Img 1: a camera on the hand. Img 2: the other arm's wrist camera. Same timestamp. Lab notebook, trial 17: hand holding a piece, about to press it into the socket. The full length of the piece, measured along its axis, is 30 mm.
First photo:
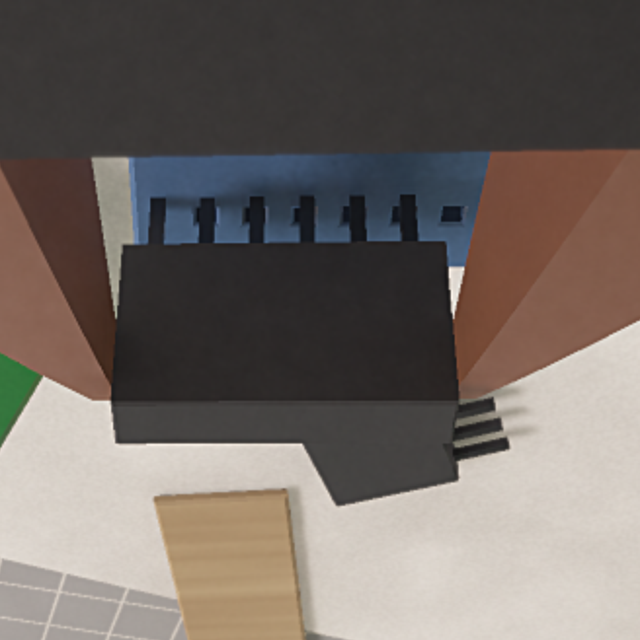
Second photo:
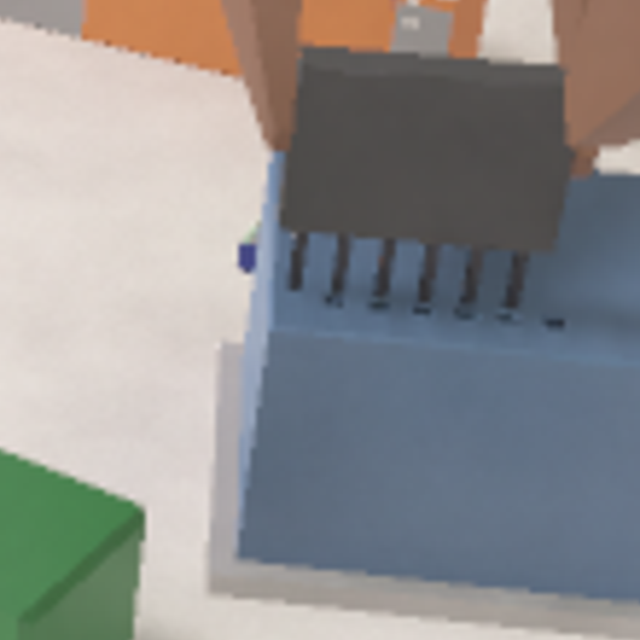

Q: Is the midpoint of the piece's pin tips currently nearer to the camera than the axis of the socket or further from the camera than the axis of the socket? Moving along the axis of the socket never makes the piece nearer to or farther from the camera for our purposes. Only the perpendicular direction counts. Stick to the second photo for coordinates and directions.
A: Further
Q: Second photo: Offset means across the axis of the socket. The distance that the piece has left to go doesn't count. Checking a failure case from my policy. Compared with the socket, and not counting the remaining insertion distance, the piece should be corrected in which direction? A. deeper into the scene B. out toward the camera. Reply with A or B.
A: B
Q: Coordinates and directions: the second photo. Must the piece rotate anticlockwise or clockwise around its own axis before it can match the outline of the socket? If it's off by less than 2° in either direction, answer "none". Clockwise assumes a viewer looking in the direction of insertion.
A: none
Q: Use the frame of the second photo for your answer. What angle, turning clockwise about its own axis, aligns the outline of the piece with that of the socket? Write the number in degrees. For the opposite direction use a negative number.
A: 1
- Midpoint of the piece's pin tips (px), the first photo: (281, 201)
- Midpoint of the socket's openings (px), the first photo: (328, 216)
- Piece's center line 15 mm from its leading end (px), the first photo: (282, 309)
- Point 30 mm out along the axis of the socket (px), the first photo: (334, 442)
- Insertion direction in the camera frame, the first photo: [0.05, -0.85, 0.53]
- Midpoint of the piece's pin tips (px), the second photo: (402, 297)
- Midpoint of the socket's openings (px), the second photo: (444, 311)
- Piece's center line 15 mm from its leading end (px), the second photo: (422, 183)
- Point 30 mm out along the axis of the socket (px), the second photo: (488, 75)
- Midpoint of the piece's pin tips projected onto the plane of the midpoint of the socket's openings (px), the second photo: (401, 298)
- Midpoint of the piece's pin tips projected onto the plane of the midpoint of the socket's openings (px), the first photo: (281, 200)
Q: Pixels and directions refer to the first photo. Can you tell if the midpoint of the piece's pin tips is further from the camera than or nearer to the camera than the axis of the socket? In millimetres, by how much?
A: 2 mm nearer
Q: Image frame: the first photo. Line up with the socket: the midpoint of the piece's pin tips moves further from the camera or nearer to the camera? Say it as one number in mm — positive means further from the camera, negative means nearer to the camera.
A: 2
